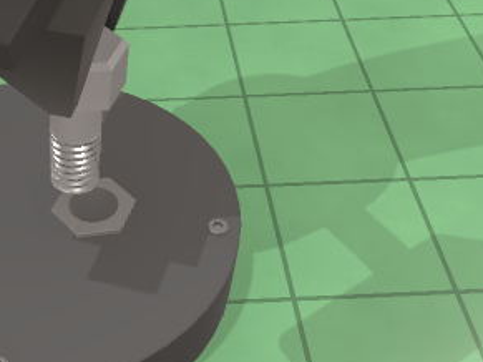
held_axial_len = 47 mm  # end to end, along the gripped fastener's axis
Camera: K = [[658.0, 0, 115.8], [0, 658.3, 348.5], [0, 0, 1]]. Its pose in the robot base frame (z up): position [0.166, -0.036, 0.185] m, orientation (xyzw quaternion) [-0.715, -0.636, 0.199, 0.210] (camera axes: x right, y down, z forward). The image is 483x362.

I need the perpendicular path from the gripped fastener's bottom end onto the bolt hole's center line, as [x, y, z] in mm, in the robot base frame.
[1.7, 5.6, 0.0]

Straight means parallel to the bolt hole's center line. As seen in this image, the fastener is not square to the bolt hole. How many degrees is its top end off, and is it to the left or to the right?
5 degrees, to the right

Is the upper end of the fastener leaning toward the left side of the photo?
No

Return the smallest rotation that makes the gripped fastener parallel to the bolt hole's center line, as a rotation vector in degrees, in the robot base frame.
[5, 1, 0]

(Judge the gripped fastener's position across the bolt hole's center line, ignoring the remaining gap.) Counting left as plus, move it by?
-5.6 mm

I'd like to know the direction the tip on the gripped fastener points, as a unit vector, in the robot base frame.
[0.02, -0.09, -1.00]

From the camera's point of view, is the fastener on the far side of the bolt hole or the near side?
The far side

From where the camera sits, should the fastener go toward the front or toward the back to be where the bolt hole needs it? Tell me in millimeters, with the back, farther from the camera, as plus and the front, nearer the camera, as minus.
-1.6 mm
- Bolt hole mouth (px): x=93, y=204
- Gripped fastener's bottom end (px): x=74, y=179
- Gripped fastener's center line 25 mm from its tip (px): x=75, y=112
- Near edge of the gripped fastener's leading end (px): x=75, y=194
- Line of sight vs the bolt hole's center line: 46°
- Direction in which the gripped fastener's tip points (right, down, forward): [-0.07, 0.58, 0.81]
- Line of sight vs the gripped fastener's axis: 50°

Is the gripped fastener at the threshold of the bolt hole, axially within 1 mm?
No
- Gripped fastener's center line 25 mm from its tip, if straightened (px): x=68, y=114
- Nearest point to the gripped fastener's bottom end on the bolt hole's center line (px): x=92, y=181
